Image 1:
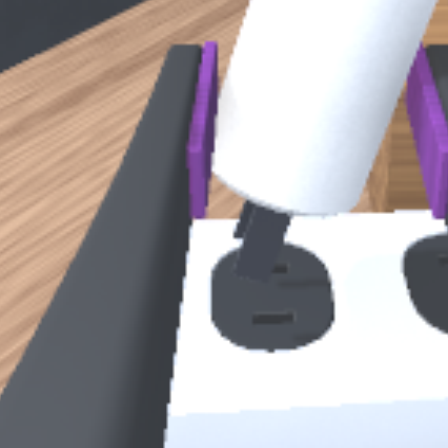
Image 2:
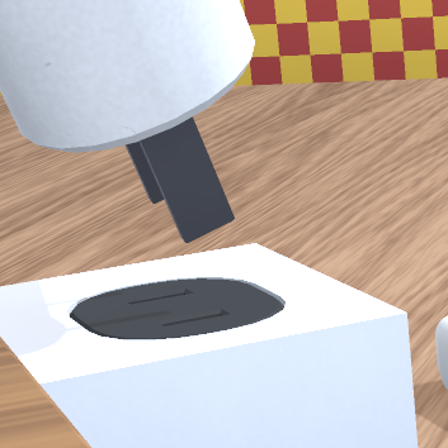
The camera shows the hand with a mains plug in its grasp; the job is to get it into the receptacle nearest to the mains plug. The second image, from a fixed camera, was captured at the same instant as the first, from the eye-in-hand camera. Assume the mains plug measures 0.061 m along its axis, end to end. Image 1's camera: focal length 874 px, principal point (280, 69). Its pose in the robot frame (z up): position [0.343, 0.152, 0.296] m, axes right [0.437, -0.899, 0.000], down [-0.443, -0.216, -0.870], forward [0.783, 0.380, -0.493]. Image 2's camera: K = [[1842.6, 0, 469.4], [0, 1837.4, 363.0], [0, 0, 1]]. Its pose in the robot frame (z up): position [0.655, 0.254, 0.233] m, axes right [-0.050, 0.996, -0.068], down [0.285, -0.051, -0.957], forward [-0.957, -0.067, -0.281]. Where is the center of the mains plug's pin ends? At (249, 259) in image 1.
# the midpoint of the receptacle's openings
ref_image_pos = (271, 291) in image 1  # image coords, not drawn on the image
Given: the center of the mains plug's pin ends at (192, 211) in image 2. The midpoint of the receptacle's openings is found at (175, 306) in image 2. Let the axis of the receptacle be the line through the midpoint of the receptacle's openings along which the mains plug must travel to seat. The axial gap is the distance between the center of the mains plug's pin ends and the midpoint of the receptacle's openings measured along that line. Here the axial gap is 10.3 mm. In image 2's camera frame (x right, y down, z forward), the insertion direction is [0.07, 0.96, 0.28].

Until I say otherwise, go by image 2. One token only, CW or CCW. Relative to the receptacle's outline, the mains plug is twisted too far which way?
CW
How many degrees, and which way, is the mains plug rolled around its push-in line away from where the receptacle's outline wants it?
4° clockwise.
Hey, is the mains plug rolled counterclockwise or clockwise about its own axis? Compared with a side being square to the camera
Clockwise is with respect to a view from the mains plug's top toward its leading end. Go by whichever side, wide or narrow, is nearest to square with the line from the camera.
counterclockwise
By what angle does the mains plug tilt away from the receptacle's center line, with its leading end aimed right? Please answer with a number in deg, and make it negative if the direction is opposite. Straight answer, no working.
15
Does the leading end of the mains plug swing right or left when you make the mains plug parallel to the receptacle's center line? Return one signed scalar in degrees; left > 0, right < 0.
15
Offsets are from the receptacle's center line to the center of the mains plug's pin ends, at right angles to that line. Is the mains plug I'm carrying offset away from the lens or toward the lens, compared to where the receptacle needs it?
It's offset away from the lens.
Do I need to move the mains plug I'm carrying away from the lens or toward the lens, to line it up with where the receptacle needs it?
I need to move it toward the lens.
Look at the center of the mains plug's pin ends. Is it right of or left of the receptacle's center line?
right
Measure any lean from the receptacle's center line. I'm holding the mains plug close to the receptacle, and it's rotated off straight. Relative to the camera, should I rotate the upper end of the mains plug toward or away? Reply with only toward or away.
away
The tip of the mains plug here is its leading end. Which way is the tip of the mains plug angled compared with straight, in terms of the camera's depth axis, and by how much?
Away from the camera, 16°
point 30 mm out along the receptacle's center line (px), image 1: (271, 156)
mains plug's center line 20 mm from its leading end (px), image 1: (285, 158)
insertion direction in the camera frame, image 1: [0.00, 0.87, 0.49]
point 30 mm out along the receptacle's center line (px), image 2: (145, 46)
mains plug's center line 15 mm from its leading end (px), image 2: (144, 99)
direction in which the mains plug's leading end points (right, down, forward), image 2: [0.27, 0.78, 0.56]
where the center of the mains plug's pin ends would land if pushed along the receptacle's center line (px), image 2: (201, 296)
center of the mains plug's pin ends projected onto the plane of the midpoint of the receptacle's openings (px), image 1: (250, 303)
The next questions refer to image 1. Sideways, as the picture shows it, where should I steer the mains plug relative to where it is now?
Further right
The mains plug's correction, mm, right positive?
4.0 mm
